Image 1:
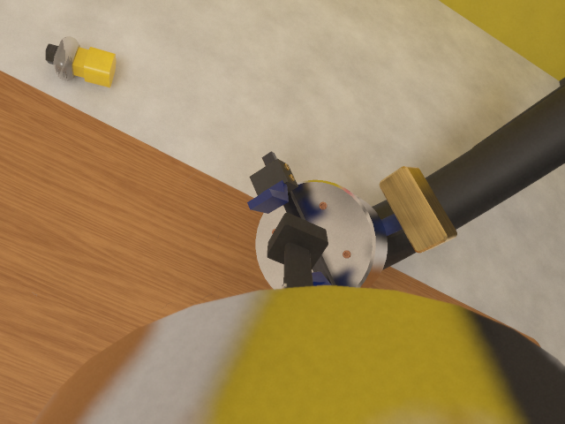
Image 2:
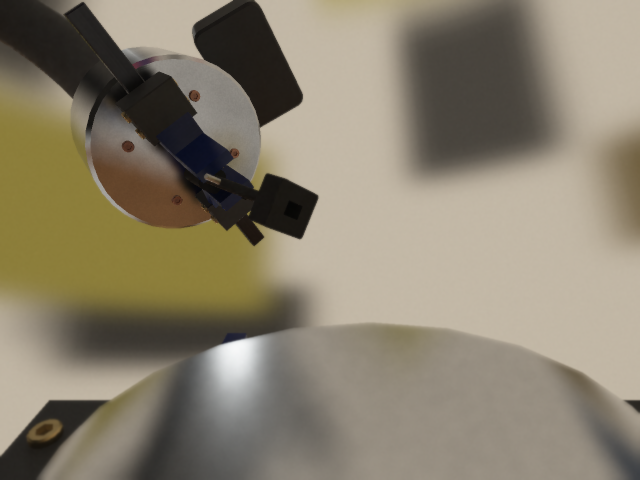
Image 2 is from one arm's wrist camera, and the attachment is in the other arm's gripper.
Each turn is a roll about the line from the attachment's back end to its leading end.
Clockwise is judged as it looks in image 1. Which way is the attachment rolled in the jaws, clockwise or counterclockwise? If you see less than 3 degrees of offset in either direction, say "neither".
clockwise
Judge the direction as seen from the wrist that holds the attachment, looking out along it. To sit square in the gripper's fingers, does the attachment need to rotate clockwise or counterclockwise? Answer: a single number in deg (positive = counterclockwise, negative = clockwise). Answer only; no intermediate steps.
+26
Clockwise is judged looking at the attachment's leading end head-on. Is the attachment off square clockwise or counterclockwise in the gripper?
counterclockwise
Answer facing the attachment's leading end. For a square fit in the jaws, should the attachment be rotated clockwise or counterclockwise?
clockwise
